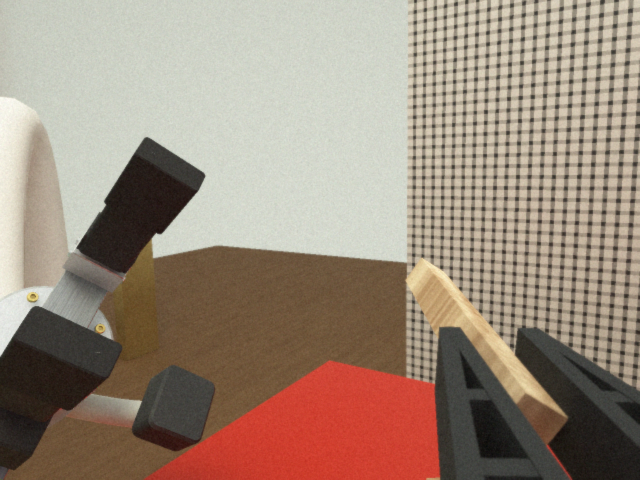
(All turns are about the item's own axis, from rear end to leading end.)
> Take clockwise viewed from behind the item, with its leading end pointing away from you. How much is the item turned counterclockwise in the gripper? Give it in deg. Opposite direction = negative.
-32
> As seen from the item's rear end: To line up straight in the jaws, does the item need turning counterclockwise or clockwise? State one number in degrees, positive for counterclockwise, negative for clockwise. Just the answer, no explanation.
32
